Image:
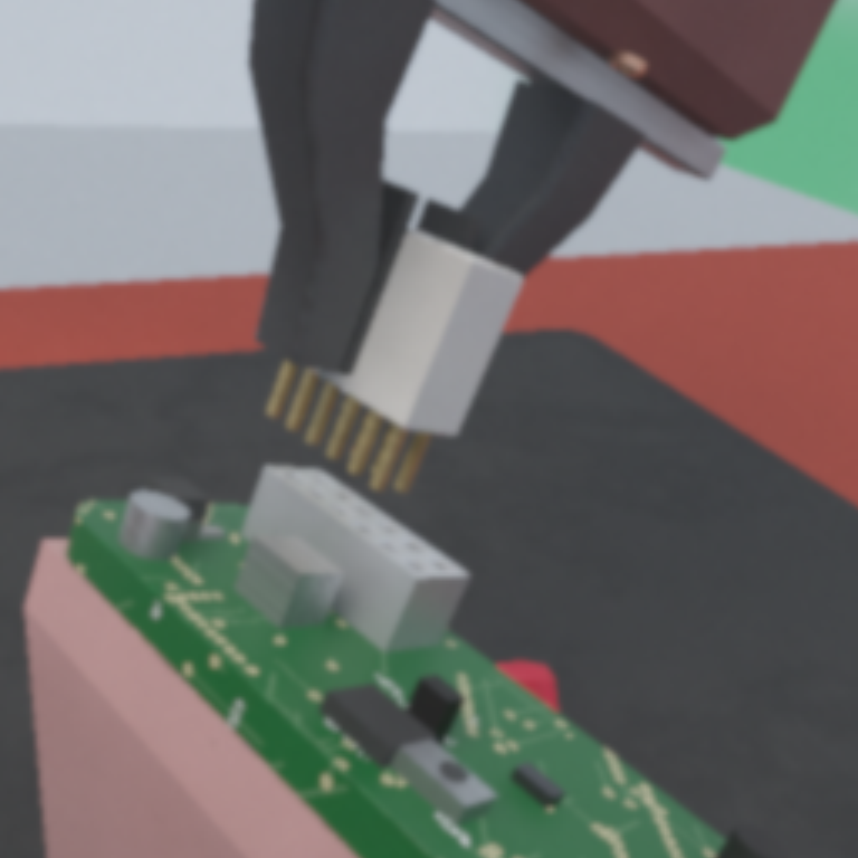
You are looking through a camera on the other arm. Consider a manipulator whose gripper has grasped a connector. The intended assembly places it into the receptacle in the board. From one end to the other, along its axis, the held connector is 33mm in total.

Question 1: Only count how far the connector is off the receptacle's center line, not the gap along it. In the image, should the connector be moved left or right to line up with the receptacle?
Right
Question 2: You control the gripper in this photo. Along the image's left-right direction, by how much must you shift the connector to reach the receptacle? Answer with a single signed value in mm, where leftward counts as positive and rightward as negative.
-7.6 mm
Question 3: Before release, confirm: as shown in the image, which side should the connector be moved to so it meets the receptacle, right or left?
Right
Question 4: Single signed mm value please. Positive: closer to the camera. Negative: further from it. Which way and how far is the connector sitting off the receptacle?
-14.7
